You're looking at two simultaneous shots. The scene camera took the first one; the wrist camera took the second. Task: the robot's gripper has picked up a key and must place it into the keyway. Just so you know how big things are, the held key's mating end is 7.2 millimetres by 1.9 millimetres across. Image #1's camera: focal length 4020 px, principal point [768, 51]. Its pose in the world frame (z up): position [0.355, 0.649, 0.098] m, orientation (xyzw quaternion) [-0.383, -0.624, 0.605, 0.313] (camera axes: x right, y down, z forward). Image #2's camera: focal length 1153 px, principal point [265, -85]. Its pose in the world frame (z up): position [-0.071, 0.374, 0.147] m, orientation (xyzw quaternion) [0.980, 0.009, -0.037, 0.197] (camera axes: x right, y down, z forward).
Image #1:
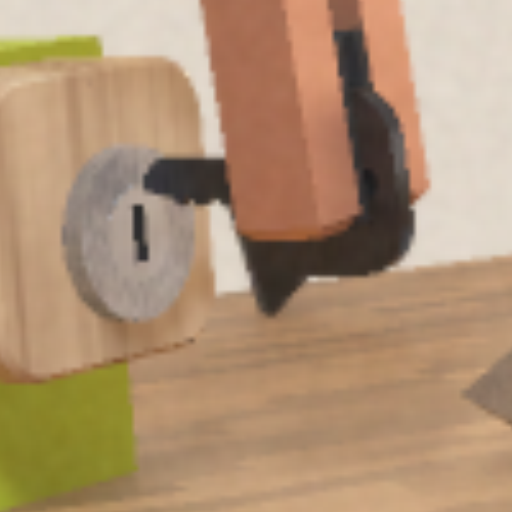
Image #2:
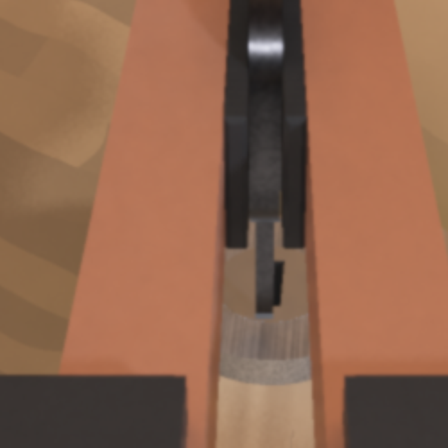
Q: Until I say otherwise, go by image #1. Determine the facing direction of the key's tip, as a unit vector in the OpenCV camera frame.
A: [-0.86, 0.03, 0.52]
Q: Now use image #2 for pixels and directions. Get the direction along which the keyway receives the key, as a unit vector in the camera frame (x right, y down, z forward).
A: [0.00, 0.92, 0.39]
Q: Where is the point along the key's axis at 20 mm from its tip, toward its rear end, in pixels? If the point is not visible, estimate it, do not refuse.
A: [264, 161]
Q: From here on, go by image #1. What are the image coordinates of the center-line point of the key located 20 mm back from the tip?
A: [260, 181]
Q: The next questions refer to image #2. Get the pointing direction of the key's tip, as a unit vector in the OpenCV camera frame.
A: [0.00, 0.92, 0.39]
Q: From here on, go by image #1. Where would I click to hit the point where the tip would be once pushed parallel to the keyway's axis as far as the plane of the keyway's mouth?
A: [136, 183]
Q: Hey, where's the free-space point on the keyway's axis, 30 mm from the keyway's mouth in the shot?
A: [310, 232]
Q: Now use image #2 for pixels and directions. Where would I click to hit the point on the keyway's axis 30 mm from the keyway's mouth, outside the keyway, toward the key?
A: [272, 60]
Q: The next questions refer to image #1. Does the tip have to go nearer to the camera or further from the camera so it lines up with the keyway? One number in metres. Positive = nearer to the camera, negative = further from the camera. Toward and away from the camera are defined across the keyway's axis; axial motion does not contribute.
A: -0.001
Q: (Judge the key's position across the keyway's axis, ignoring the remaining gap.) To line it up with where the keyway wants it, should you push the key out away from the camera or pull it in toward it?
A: Push out
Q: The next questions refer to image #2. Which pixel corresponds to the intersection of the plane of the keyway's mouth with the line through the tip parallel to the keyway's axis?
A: [264, 325]
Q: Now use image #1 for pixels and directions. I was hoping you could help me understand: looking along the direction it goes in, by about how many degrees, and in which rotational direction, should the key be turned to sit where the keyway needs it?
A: 4° clockwise
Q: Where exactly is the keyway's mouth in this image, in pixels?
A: [139, 233]
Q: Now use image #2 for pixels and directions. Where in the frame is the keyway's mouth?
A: [271, 283]
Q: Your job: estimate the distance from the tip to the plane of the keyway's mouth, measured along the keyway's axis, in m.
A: 0.002
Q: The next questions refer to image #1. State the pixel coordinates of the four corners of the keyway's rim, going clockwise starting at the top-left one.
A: [131, 206], [143, 204], [148, 260], [135, 262]
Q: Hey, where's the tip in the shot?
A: [147, 183]
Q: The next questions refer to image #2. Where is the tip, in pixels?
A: [264, 312]
